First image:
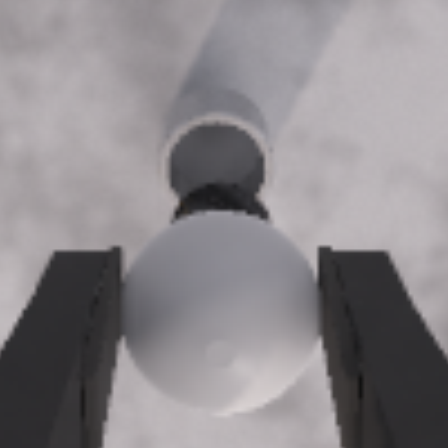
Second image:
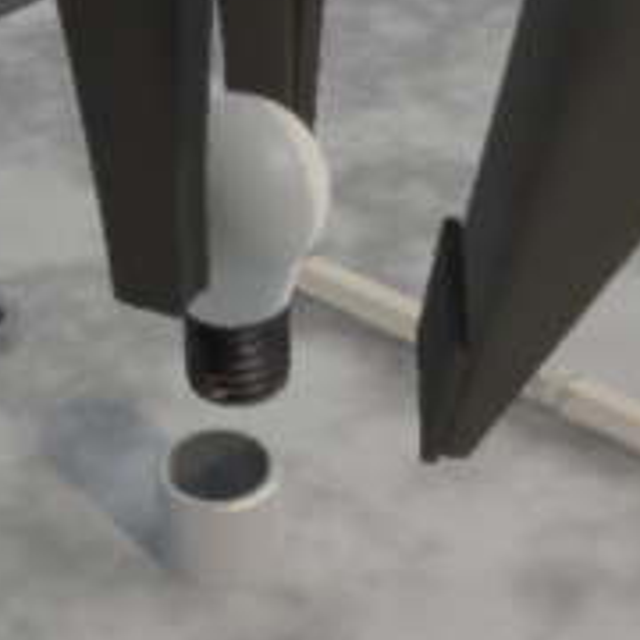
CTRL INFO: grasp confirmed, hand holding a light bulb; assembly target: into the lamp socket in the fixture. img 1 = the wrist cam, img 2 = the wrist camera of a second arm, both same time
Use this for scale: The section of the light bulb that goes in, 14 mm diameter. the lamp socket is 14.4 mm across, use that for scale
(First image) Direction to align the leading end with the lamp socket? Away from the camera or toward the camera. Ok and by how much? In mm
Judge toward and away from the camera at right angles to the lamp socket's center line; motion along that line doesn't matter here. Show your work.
The first image: leading end at (220, 229), lamp socket at (216, 169)
The second image: leading end at (238, 375), lamp socket at (217, 464)
Let g be the gap along the axis, d the offset away from the first image's camera, and s the offset to the right in the first image
s ≈ 0.1 mm
In the first image it looks 8.0 mm out along the axis: 0.28 g + 0.96 d = 8.0
In the second image it looks 11.6 mm out along the axis: 0.73 g - 0.27 d + 0.62 s = 11.6
Solving: g = 17.0 mm, d = 3.4 mm
Answer: toward, 3.4 mm
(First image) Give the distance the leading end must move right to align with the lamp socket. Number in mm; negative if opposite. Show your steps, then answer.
Leading end at (220, 229), lamp socket at (216, 169)
Gap along the axis ≈ 17.0 mm
Pushed straight in, it lands at (218, 191)
Its miss has a component of 0.6 px right
Scale that way ≈ 6.79 px/mm
Offset = 0.6 / 6.79 = 0.1 mm
Answer: -0.1
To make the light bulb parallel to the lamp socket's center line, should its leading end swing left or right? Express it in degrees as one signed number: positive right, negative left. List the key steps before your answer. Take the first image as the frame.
Leading end at (220, 229)
30 mm back along its center line: (220, 316)
If it were straight, that would be at (225, 315)
The difference has a component of 4.9 px left
At about 8.87 px/mm, that's 4.9 / 8.87 = 0.6 mm
Its rear end leans asin(0.6 / 30) = 1° that way, so its leading end points right
Answer: -1
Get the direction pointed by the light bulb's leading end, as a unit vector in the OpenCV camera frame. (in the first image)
[-0.08, -0.27, 0.96]
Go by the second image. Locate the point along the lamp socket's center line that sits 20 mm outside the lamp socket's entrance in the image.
(213, 352)
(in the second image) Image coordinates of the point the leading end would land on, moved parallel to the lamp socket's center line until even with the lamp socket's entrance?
(240, 470)
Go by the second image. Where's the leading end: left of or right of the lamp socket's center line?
right
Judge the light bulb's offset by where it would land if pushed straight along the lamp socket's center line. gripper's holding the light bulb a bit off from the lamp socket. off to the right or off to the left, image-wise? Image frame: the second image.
to the right
